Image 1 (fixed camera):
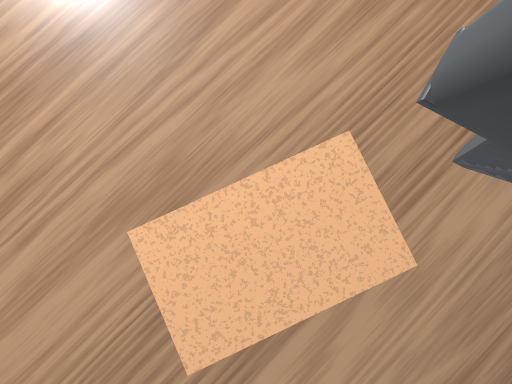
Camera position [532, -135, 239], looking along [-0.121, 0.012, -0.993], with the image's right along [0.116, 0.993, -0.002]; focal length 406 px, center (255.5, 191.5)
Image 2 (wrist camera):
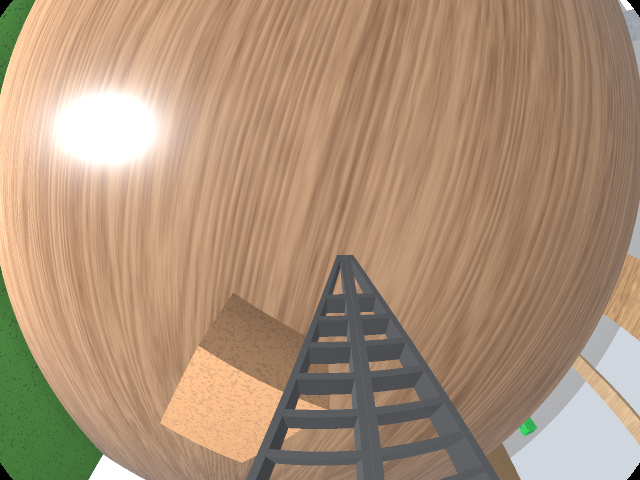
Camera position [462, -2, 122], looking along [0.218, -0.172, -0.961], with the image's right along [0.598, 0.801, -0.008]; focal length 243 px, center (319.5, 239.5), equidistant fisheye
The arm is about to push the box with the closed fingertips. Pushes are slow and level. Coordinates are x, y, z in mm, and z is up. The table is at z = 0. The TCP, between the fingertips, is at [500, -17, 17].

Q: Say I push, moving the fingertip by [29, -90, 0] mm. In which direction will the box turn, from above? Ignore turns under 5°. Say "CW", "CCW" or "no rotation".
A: no rotation

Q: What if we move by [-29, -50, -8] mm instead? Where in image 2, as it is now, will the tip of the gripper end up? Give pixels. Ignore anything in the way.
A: [232, 265]
